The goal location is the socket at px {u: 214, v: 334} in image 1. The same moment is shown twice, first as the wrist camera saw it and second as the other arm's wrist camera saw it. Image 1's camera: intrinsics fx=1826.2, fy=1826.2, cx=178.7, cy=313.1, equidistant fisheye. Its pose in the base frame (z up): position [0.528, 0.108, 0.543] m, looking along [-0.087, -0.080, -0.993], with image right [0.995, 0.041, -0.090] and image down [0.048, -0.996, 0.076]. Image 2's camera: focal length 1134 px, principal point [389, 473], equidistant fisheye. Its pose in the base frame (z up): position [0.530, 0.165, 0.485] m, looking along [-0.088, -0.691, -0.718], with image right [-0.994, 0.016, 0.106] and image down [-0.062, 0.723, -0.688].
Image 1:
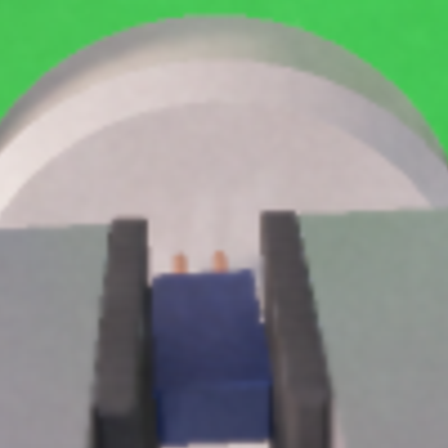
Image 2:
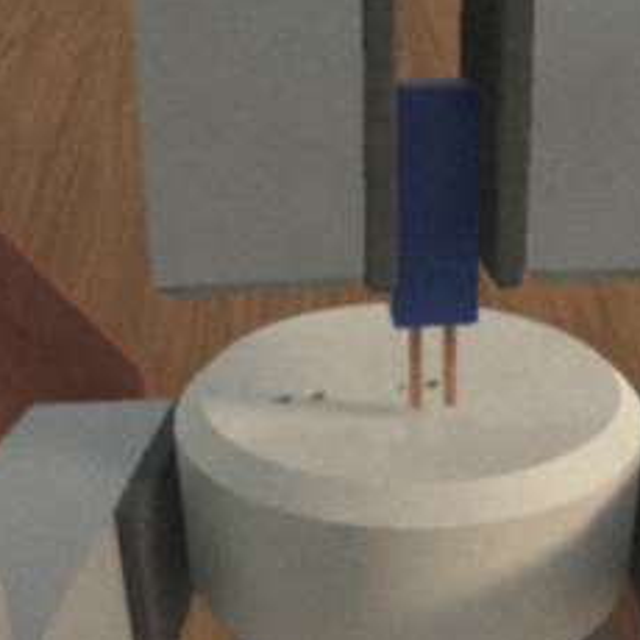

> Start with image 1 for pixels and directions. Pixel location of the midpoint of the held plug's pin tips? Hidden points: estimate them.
[199, 259]

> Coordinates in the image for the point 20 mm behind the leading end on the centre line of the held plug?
[212, 383]

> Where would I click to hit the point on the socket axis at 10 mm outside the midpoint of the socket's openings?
[217, 396]

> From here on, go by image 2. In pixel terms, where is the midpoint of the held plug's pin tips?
[433, 404]

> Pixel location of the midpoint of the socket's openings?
[414, 385]

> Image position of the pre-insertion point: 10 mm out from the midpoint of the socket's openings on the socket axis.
[414, 266]

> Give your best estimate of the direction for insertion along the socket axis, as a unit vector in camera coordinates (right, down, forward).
[0.00, 0.87, 0.49]

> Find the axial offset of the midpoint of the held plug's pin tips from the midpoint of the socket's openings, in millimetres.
0.9 mm

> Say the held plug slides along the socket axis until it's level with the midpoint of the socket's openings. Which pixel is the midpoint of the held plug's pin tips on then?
[433, 415]

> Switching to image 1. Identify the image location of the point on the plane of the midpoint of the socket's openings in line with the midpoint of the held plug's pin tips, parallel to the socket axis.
[199, 254]

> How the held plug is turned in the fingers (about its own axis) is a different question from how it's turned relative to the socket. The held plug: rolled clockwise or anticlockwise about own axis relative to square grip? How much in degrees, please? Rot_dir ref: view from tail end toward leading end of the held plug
0°

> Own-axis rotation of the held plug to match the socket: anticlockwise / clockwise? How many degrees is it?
anticlockwise, 7°

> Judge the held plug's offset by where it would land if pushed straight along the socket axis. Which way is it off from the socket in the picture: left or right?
Left

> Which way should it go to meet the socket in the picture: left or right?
Right

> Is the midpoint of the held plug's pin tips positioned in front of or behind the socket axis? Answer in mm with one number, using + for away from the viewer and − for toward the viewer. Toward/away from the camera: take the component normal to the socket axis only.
-5.5

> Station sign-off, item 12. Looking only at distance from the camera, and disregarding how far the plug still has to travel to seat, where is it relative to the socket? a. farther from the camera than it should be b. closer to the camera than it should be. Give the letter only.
b

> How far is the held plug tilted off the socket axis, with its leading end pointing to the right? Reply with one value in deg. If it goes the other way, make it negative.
-1

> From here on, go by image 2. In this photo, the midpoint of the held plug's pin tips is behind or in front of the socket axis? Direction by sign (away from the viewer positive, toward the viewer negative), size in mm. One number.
-5.4

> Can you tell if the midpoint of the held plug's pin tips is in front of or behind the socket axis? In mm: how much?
in front, 5.4 mm
